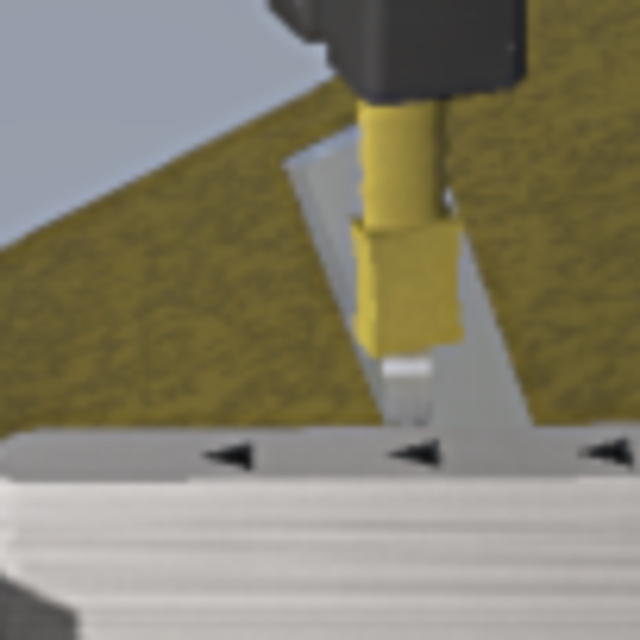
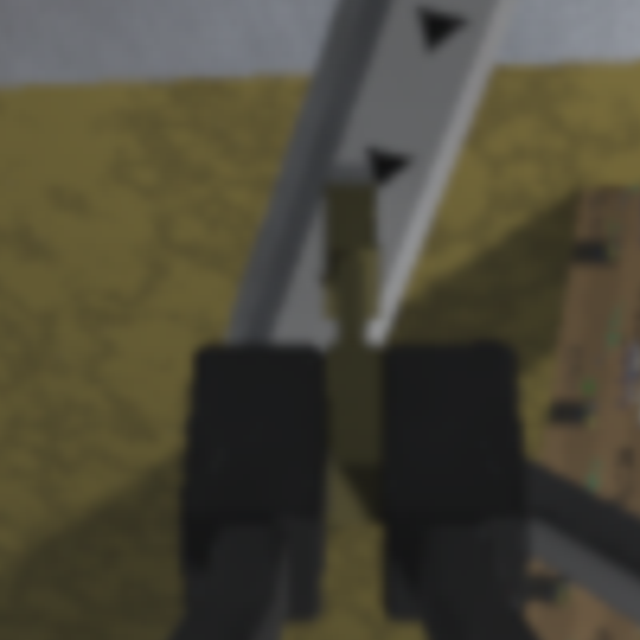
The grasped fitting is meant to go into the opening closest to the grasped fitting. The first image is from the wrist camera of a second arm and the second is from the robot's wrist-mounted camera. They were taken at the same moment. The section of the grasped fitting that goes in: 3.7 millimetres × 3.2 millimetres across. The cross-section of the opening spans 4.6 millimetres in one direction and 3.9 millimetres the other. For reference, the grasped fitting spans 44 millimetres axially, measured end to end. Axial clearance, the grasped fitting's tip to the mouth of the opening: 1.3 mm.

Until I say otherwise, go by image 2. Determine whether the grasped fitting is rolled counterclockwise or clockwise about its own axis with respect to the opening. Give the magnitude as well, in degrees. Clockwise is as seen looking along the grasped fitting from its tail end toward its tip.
Hard to tell from this view: somewhere between 3 degrees clockwise and 34 degrees counterclockwise. A closer look or another angle would help.
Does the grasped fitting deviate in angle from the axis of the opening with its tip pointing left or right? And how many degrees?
0 degrees
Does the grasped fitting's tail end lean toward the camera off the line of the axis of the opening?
No
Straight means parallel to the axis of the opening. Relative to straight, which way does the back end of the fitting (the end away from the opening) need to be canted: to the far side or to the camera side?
Camera side
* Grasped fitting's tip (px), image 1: [411, 420]
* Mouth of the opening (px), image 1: [421, 453]
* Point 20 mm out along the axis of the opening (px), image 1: [425, 216]
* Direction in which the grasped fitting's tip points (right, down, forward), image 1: [0.10, 0.85, 0.51]
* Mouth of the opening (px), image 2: [386, 165]
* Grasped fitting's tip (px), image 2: [350, 171]
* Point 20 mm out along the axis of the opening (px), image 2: [389, 290]
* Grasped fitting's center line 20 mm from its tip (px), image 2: [352, 304]
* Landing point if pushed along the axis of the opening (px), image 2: [350, 163]
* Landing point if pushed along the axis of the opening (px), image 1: [411, 435]
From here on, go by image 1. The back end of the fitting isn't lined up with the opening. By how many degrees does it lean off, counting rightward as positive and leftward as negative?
-2°
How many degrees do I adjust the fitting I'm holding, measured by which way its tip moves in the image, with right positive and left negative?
-2°
